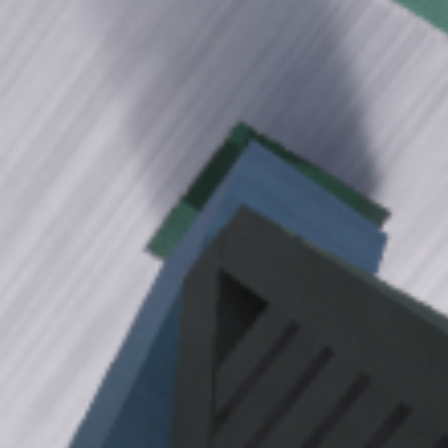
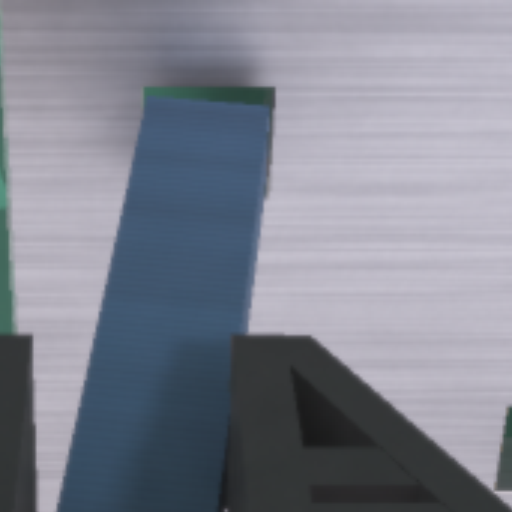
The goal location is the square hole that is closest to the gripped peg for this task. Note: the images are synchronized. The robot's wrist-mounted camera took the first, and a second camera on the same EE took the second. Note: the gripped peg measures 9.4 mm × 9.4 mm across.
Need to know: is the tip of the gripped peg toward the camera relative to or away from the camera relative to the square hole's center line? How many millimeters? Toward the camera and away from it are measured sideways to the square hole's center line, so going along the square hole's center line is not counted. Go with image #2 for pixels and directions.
0.7 mm toward

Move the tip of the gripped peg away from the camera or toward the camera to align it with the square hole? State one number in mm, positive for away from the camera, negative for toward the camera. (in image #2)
0.7

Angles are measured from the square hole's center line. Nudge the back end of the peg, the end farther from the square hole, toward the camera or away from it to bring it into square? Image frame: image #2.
Toward the camera

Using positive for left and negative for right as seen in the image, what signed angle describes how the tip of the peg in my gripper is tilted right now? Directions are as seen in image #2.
-9°

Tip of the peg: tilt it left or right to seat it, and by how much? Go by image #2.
Left by 9°
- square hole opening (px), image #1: (266, 231)
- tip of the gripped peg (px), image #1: (274, 251)
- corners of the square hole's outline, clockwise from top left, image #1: (239, 122), (389, 213), (291, 336), (144, 249)
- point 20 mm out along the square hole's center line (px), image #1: (238, 424)
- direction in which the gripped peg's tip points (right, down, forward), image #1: [0.15, -0.36, 0.92]
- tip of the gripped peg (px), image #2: (207, 147)
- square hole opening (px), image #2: (206, 143)
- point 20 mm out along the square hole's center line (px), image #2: (217, 296)
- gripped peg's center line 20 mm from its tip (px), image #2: (174, 337)
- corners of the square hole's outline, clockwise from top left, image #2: (142, 88), (273, 88), (267, 197), (142, 197)
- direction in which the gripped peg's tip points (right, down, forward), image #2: [0.15, -0.67, 0.73]
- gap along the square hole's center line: 1.6 mm
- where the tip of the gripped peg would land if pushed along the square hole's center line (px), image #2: (206, 136)
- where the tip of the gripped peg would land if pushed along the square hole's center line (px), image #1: (276, 237)
